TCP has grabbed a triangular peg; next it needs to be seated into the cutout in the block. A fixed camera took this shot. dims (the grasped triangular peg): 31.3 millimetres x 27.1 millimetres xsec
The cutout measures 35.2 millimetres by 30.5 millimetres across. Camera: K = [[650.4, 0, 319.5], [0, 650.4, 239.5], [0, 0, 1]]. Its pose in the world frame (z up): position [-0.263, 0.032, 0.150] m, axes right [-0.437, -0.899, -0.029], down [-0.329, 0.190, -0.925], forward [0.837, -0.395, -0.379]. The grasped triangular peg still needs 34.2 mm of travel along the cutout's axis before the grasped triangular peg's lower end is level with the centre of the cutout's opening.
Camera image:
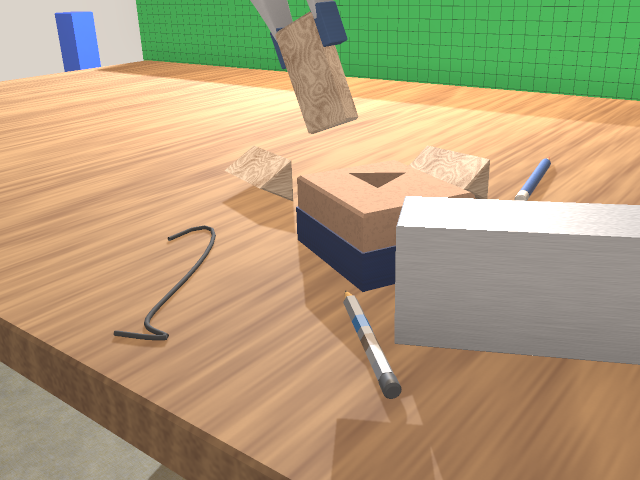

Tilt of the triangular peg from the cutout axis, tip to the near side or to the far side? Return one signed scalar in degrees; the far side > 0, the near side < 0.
-14.7

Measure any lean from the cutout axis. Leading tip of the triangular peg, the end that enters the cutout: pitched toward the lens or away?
Toward the lens

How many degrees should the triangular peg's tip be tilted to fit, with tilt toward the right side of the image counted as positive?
-18.1°

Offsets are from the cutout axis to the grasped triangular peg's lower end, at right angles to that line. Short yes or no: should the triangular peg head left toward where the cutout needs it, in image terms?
No

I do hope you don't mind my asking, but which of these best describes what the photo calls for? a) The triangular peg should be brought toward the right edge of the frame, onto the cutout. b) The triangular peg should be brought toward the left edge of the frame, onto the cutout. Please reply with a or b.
a

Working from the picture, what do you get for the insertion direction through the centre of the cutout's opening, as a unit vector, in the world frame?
[0.00, 0.00, -1.00]

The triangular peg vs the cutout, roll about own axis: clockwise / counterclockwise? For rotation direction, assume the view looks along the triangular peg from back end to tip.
counterclockwise

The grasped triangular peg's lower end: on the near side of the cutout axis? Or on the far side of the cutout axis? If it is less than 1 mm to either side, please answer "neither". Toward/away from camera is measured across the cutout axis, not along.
near side

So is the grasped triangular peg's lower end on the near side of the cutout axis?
yes

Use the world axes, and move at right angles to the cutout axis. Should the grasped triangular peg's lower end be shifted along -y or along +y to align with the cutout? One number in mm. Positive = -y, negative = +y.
24.4

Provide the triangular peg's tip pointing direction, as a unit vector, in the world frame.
[-0.36, -0.15, -0.92]

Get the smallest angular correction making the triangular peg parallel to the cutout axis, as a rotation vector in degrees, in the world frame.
[9, -21, 0]
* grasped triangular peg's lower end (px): (338, 124)
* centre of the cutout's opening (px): (377, 177)
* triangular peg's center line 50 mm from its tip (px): (309, 37)
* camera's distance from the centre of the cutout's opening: 38.8 cm
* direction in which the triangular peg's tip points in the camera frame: [0.32, 0.94, 0.11]
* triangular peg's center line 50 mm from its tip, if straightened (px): (336, 31)
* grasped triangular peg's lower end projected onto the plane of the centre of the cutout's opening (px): (339, 183)
